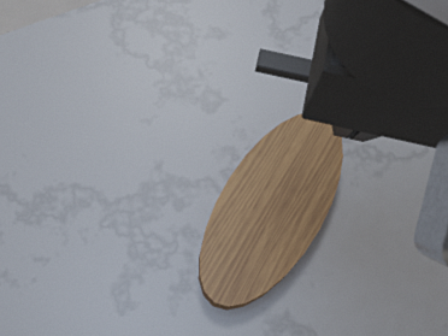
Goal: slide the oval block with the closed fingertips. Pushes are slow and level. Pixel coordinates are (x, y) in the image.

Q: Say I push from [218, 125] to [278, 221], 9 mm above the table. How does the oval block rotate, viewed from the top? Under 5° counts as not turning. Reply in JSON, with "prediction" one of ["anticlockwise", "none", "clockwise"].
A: {"prediction": "none"}
